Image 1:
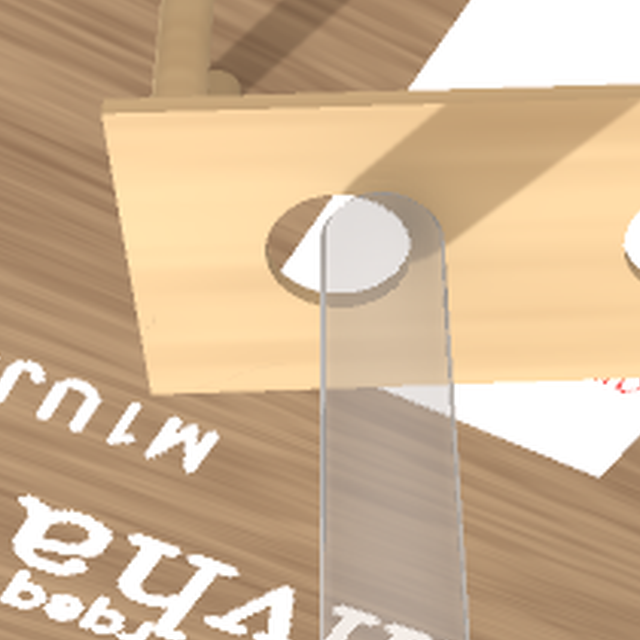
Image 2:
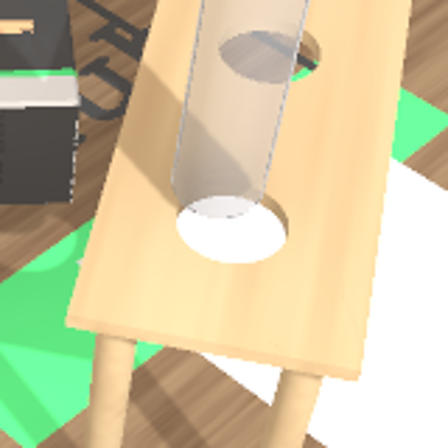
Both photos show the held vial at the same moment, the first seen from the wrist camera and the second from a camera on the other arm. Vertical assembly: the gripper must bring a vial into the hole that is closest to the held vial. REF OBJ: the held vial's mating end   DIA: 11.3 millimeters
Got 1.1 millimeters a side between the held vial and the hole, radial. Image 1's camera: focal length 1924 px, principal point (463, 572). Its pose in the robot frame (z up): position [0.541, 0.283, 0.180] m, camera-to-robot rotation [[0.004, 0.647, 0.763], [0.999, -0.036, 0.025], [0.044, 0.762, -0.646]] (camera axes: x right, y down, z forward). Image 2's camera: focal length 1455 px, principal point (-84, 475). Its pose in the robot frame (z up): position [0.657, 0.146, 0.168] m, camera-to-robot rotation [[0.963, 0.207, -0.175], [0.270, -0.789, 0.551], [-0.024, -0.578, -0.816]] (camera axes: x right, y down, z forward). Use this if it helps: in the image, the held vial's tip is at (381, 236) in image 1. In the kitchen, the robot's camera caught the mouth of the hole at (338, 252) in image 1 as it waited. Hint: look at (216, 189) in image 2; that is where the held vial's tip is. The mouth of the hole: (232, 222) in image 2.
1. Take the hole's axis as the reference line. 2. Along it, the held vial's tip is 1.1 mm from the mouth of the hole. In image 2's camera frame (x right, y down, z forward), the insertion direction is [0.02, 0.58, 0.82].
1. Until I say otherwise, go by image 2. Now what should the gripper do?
Shift the vial 3 mm right and 4 mm towards the camera. Then guide it straight in.
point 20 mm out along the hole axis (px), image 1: (339, 406)
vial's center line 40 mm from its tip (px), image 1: (392, 574)
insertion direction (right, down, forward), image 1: [-0.04, -0.76, 0.65]
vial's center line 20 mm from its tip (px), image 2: (243, 55)
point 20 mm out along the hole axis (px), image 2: (260, 90)
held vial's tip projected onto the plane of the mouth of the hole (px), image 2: (215, 195)
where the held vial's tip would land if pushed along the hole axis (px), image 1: (381, 228)
